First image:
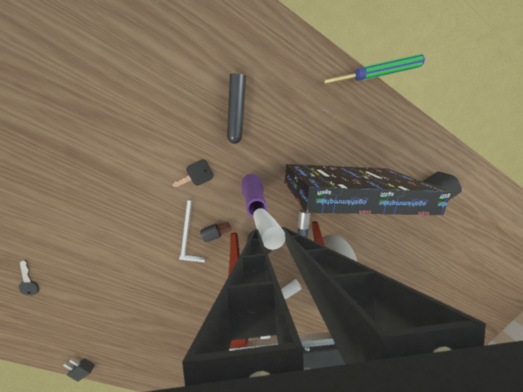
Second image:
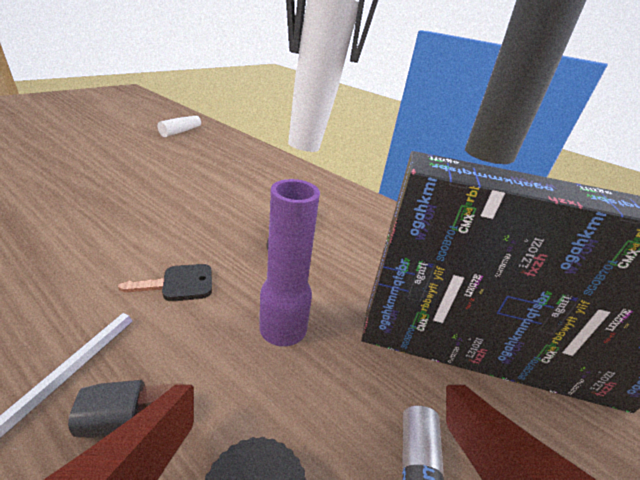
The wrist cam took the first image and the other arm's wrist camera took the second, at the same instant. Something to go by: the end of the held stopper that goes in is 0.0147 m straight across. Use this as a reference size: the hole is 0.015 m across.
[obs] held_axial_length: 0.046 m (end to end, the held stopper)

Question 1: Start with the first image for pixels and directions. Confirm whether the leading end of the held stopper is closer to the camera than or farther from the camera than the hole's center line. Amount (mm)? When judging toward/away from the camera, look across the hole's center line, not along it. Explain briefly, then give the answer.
The first image: tip at (260, 215), hole at (256, 208)
The second image: tip at (303, 145), hole at (295, 190)
Let g be the gap along the axis, d the offset away from the first image's camera, and s the offset to the right in the first image
s ≈ 1.6 mm
In the first image it looks 5.8 mm out along the axis: 0.39 g + 0.92 d - 0.01 s = 5.8
In the second image it looks 16.2 mm out along the axis: 0.88 g - 0.47 d + 0.01 s = 16.2
Solving: g = 17.7 mm, d = -1.2 mm
=> 1.2 mm closer
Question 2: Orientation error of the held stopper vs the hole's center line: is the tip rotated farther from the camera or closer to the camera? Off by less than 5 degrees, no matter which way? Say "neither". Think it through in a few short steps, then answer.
If it were straight, the held stopper would be seen about 25° from end-on
It's seen about 22° from end-on
Its tail end leans 25 - 22 = 3° closer to the camera, so its tip points farther from the camera
=> neither
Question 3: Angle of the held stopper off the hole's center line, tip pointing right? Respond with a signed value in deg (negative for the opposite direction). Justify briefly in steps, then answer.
Tip at (260, 215)
30 mm back along its center line: (268, 228)
If it were straight, that would be at (264, 232)
The difference has a component of 4.6 px right
At about 1.42 px/mm, that's 4.6 / 1.42 = 3.2 mm
Its tail end leans asin(3.2 / 30) = 6° that way, so its tip points left
=> -6
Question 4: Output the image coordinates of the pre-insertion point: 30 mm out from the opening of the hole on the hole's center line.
(260, 223)
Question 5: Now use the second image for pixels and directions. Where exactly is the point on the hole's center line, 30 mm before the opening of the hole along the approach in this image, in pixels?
(302, 111)
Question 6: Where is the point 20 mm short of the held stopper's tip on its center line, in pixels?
(315, 87)
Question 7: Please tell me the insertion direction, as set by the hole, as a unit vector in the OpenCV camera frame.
[-0.12, 0.81, 0.58]
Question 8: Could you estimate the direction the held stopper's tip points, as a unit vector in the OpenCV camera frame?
[-0.22, 0.83, 0.52]
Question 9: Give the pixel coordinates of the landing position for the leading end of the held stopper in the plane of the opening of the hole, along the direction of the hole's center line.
(299, 189)
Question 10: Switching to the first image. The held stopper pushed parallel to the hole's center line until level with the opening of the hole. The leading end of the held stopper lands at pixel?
(258, 207)
